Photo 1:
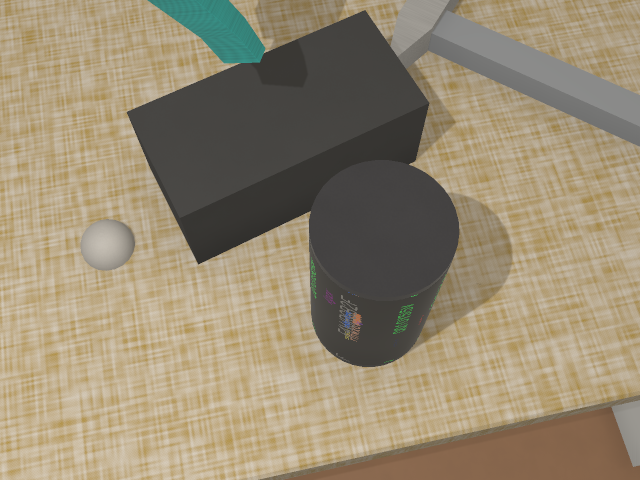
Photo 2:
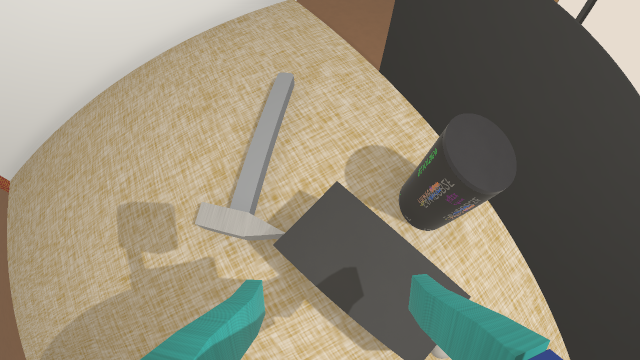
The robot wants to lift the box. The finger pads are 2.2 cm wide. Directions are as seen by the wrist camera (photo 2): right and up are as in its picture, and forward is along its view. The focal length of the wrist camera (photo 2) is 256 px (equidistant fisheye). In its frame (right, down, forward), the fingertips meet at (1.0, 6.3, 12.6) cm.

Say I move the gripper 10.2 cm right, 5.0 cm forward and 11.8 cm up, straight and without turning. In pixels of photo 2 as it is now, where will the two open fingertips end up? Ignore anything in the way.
(417, 106) and (499, 114)

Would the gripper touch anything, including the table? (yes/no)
yes

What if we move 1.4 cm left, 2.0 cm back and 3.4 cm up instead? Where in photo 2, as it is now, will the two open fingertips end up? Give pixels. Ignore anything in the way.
(220, 246) and (401, 245)

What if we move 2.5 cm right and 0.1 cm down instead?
(310, 301) and (449, 289)

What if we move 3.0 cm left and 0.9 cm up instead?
(211, 278) and (357, 282)

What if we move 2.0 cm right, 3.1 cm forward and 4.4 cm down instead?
(305, 334) and (416, 325)
